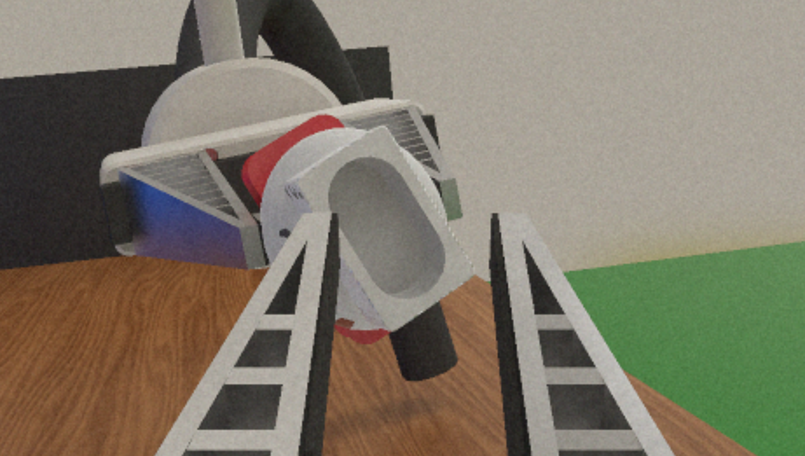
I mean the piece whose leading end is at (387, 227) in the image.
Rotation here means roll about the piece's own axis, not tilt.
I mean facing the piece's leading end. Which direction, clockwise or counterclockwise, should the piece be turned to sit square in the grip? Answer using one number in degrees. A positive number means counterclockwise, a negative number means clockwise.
-19.6
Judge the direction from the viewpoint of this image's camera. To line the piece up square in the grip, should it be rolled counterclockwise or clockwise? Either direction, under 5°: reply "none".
Clockwise
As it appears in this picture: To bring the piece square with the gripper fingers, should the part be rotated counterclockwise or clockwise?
Clockwise
